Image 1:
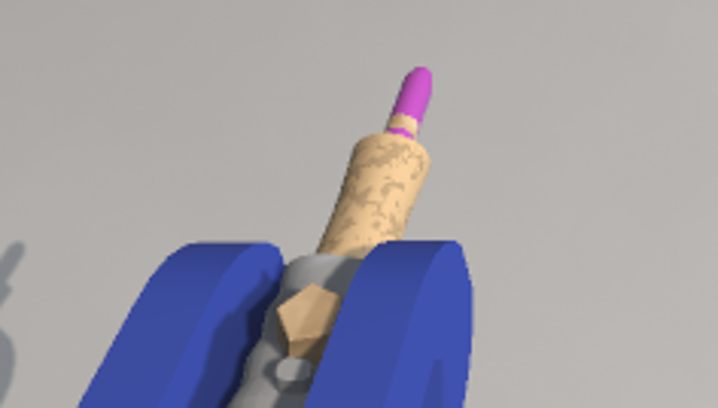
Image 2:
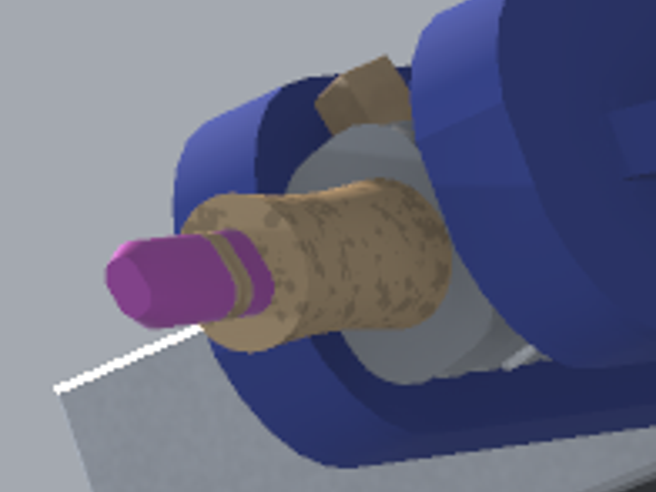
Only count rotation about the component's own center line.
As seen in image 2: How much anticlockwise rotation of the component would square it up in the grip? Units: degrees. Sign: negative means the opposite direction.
-13

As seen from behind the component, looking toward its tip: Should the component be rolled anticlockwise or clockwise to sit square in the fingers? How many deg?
13° anticlockwise

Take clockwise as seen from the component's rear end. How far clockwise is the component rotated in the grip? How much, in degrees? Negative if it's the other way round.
13

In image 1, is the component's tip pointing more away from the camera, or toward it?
Away

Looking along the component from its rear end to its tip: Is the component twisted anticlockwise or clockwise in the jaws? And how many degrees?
13° clockwise
